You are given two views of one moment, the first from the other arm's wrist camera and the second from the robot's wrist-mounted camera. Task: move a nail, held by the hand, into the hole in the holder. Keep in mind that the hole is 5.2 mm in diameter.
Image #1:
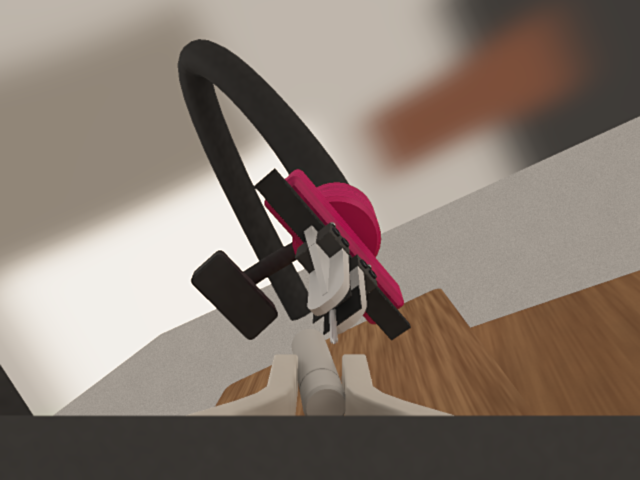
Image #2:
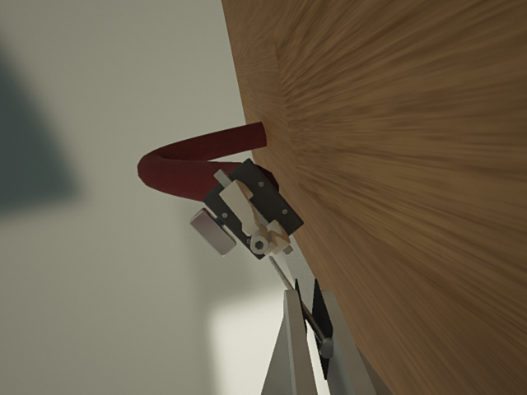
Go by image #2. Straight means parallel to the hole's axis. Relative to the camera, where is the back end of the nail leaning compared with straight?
Away from the camera
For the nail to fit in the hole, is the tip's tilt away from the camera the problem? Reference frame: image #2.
No
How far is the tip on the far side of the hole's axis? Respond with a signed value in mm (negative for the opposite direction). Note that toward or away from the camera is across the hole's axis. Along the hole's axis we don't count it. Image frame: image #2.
6
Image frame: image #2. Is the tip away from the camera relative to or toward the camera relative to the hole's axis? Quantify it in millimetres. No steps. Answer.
Away, 6 mm
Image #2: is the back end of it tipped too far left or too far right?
right
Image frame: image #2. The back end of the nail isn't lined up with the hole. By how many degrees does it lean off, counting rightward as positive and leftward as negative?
+12°
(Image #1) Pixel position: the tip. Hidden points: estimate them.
(334, 343)
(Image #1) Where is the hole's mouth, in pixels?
(308, 344)
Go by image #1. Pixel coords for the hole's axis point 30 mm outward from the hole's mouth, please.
(299, 311)
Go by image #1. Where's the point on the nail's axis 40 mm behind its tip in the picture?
(332, 316)
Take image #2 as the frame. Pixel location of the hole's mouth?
(259, 245)
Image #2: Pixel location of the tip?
(269, 255)
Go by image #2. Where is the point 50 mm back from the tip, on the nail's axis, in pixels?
(299, 303)
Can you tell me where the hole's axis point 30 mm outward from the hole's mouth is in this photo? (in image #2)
(258, 265)
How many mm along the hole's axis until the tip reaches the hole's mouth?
0 mm
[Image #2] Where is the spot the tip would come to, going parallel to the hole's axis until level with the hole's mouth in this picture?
(269, 255)
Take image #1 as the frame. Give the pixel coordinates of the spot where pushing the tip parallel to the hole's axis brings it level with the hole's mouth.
(334, 343)
